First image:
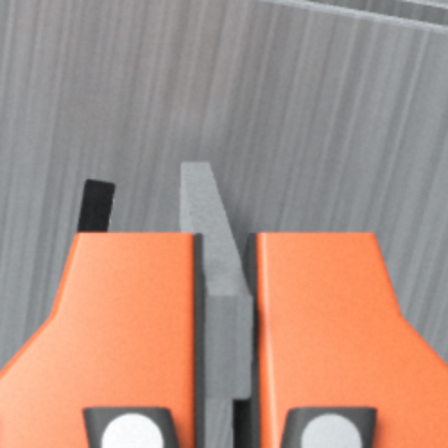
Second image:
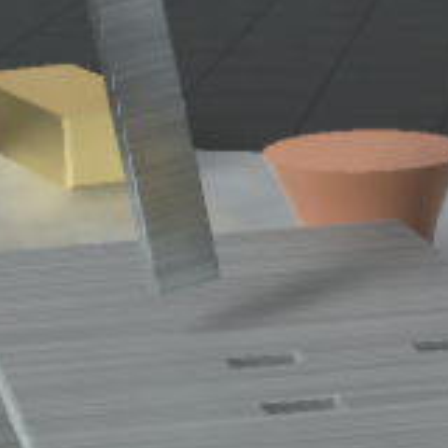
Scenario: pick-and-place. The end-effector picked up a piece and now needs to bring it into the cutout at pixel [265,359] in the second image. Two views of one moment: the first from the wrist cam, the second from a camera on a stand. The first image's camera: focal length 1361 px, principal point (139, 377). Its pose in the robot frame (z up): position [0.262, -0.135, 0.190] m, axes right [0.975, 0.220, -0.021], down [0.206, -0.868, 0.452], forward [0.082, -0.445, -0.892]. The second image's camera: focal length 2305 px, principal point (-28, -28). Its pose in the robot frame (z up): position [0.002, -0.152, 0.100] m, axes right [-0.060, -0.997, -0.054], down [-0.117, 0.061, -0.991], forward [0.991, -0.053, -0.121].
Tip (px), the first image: (194, 195)
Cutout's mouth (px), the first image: (95, 213)
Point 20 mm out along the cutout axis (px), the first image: (87, 270)
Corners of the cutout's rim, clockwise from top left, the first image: (85, 179), (116, 184), (105, 246), (75, 241)
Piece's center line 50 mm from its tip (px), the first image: (215, 290)
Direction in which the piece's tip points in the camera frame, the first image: [0.00, -0.30, 0.95]
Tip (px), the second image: (184, 284)
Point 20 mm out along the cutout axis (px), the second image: (258, 195)
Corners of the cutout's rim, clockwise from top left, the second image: (225, 358), (297, 351), (306, 361), (232, 367)
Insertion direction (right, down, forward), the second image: [0.05, 0.99, 0.12]
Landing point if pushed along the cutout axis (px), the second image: (187, 337)
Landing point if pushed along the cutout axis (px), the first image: (194, 178)
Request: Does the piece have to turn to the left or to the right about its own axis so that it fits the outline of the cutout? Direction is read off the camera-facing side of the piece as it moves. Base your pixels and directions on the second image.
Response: Left
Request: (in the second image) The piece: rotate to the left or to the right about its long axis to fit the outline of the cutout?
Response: Left
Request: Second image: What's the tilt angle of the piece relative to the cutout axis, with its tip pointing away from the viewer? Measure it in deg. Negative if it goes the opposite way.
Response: 2
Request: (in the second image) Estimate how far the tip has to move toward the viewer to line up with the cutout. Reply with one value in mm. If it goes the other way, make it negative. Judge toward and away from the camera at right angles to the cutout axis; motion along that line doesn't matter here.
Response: 10.3
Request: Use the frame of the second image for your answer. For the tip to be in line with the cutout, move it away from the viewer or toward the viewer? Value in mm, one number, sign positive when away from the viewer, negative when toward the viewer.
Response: -10.3
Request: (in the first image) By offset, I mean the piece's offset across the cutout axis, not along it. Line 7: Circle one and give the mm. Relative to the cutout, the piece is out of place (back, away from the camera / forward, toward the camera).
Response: Forward, toward the camera, 5.5 mm
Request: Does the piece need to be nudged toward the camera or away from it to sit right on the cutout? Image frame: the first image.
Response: Away from it
